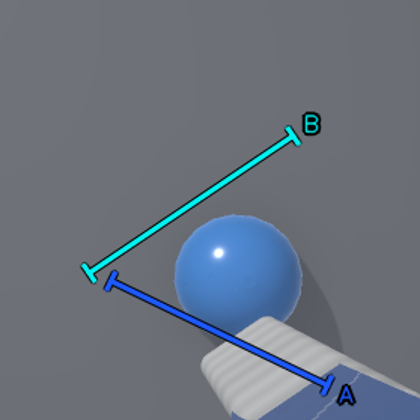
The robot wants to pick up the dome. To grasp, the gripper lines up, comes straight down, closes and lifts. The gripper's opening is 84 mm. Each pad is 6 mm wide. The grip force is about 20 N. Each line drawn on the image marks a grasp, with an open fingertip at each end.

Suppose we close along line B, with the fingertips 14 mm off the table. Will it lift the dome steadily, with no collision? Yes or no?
No
